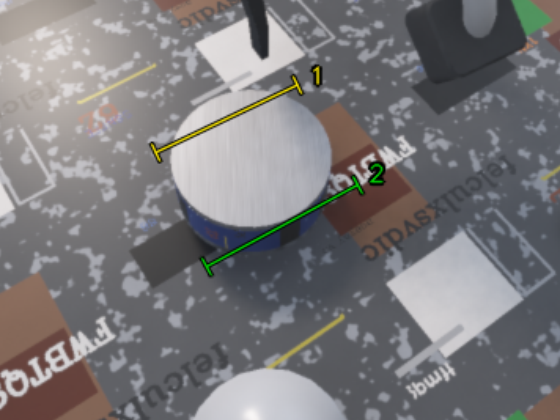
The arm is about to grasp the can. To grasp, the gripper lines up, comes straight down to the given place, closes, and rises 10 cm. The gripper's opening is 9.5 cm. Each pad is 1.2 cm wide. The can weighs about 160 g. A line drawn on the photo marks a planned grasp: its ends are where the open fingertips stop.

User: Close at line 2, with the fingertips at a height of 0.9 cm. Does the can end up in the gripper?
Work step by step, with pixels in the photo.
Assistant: Open fingertips: (206, 266) and (357, 184)
Way in: clear.
The fingers overlap it by 2.6 cm from their tips.
They only catch its edge, so the first finger pushes it aside.
Answer: No
